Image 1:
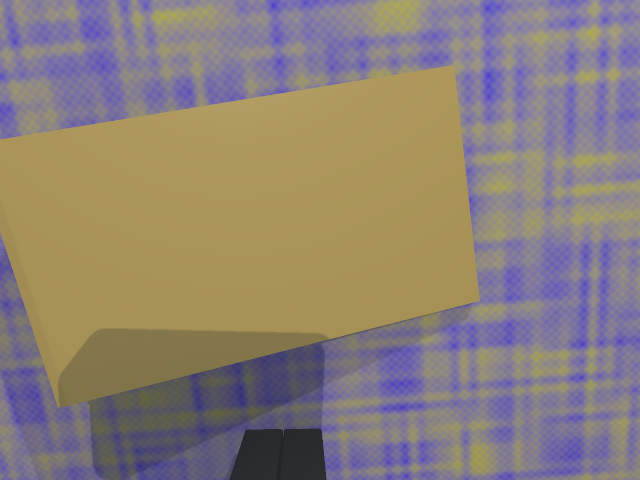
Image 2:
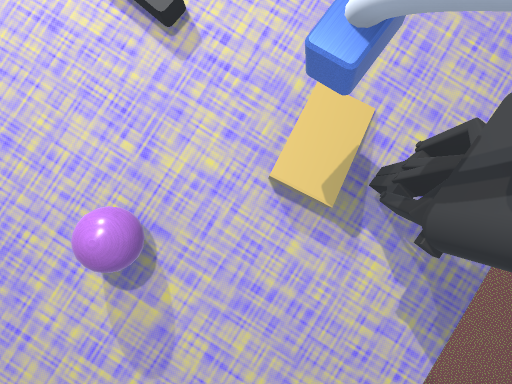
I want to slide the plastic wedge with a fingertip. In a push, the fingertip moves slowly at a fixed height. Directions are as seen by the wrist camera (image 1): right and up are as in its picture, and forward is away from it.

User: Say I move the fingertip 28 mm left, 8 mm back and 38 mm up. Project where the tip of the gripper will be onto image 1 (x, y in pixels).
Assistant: (156, 297)

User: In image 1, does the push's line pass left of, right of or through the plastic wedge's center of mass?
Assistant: Left of it

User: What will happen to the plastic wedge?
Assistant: It slides, and turns clockwise by about 20° (seen from above).

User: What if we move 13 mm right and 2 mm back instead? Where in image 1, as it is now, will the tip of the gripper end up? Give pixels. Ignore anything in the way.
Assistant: (340, 454)
